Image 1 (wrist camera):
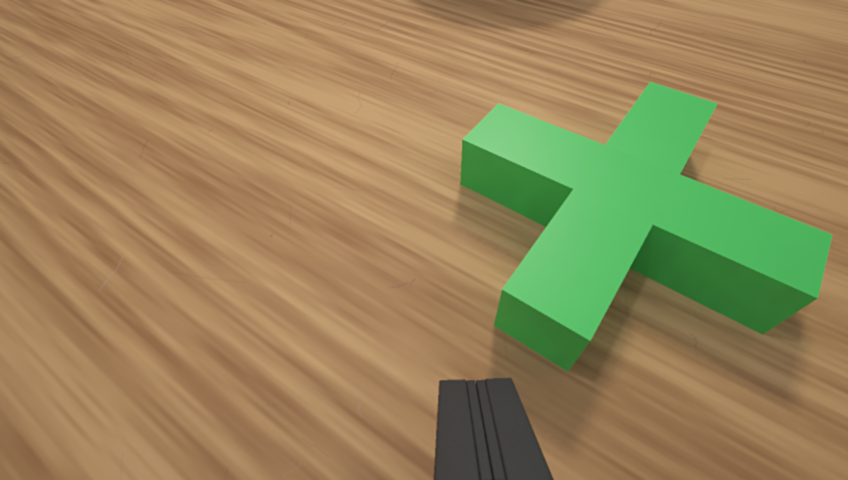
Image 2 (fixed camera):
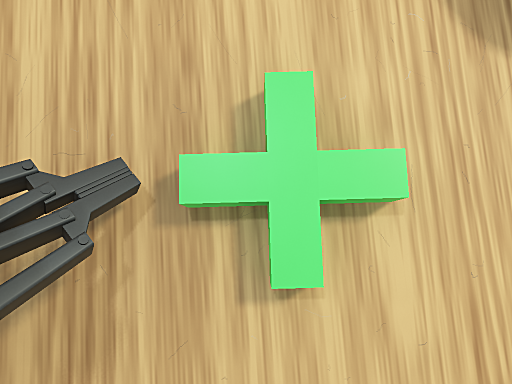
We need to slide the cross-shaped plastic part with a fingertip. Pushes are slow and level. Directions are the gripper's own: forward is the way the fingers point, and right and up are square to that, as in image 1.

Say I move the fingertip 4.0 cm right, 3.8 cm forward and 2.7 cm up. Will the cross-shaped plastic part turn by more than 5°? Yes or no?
No

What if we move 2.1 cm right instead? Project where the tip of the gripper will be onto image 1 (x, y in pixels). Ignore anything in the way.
[555, 395]

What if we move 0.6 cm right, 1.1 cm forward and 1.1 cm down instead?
[493, 405]

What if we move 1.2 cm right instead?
[520, 397]

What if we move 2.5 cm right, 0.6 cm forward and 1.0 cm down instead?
[561, 411]

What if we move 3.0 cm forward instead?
[465, 338]

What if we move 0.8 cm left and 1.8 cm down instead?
[446, 453]
